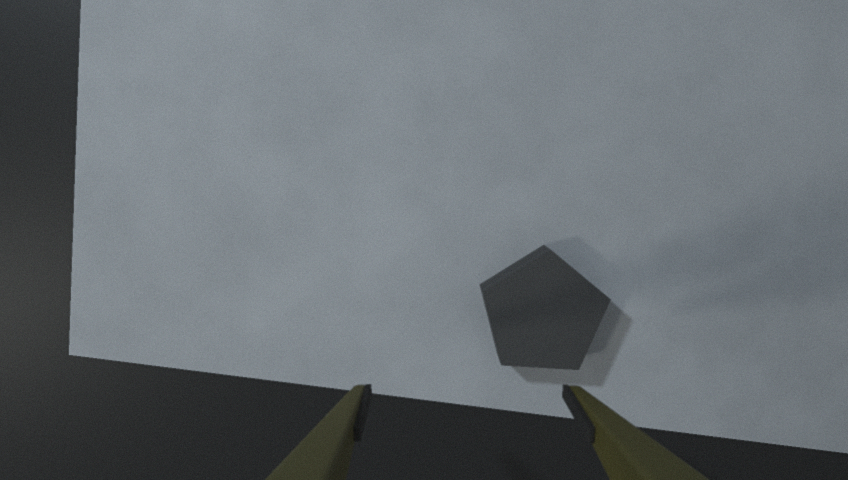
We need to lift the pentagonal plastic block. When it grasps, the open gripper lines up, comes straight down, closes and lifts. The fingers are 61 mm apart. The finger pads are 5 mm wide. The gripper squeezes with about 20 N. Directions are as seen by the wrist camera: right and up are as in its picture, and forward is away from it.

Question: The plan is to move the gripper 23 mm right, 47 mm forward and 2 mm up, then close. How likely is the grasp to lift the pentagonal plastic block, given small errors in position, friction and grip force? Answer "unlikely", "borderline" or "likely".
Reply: borderline
